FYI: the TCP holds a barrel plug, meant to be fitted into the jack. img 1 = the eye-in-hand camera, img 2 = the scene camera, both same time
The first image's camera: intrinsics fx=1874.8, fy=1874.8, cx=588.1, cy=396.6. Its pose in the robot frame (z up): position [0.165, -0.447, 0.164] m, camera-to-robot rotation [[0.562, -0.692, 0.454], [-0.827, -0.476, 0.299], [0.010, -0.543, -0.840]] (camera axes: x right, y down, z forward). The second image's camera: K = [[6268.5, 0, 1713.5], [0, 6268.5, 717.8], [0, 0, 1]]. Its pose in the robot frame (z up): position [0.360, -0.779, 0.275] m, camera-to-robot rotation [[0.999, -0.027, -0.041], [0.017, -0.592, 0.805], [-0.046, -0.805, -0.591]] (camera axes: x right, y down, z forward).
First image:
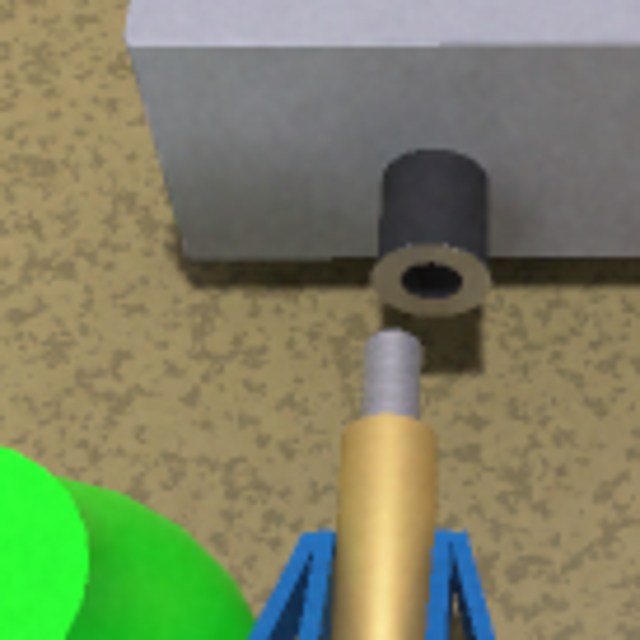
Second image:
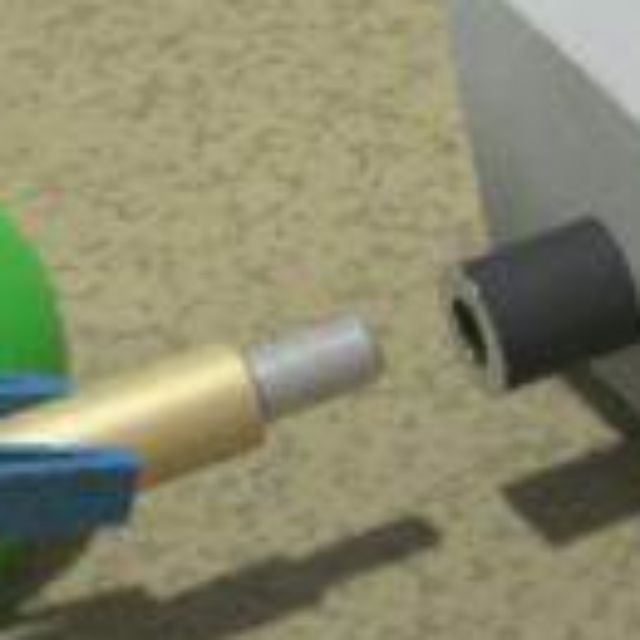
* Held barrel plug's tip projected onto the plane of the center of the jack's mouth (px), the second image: x=453, y=316
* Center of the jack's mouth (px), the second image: x=471, y=332
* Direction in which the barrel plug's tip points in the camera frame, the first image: [-0.03, -0.83, 0.55]
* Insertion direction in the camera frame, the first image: [-0.01, -0.84, 0.54]
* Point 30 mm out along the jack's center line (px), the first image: x=420, y=558
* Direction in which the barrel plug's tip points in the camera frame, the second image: [0.82, -0.36, 0.44]
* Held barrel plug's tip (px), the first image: x=392, y=341
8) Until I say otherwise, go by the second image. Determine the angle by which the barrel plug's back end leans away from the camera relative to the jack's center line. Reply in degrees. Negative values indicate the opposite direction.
-1
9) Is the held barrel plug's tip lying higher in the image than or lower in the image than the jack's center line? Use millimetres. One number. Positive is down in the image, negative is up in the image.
-1.6
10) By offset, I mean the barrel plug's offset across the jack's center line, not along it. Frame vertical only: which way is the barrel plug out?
Toward the top
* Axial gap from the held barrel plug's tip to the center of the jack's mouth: 6.7 mm
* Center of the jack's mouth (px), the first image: x=431, y=281
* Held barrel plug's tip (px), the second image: x=372, y=346
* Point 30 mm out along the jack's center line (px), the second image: x=104, y=467
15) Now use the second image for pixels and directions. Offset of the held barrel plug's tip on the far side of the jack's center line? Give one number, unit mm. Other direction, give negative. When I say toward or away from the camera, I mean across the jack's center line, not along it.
3.1
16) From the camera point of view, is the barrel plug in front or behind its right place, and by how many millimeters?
Behind, 3.1 mm
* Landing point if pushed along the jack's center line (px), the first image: x=396, y=283
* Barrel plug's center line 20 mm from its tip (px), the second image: x=129, y=435
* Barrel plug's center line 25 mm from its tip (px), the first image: x=384, y=576
